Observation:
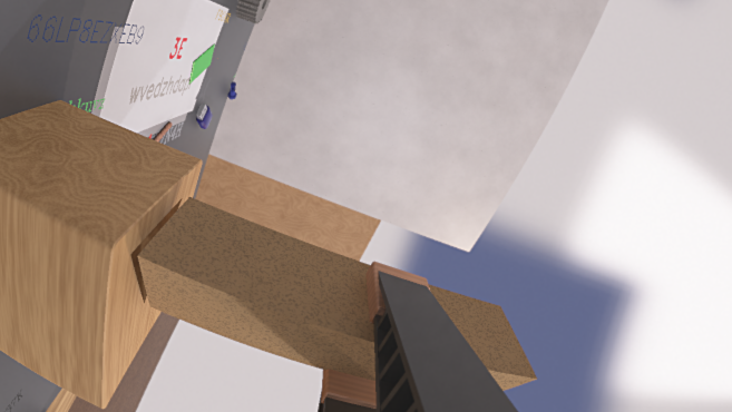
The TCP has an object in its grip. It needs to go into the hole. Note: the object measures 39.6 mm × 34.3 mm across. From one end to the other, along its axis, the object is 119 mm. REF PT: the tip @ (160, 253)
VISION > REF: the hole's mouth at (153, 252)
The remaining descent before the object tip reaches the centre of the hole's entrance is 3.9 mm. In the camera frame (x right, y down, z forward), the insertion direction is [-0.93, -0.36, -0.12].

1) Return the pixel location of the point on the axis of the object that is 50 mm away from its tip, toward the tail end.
(313, 312)
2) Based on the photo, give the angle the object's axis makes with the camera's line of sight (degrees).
77 deg
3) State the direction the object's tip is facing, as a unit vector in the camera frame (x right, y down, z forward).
[-0.93, -0.36, -0.12]
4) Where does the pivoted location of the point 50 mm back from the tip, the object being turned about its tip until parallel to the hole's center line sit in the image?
(313, 312)
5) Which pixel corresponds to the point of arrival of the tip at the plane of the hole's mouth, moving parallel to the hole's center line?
(148, 248)
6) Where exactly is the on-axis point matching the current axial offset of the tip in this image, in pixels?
(164, 256)
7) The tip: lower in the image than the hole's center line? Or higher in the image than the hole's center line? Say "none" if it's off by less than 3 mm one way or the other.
none
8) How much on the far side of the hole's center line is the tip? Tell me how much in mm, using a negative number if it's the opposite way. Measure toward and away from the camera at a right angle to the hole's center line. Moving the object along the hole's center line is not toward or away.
-7.2
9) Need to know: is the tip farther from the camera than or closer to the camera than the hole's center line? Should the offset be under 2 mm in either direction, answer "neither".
Closer
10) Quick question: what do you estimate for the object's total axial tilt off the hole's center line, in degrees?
0 deg
